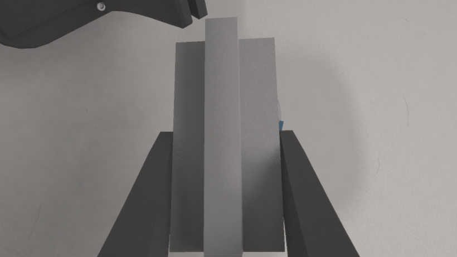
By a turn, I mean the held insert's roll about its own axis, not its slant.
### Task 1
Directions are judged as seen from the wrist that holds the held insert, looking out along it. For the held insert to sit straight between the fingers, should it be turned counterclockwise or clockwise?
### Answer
Clockwise

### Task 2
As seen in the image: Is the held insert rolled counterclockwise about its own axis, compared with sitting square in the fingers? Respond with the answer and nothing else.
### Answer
Yes
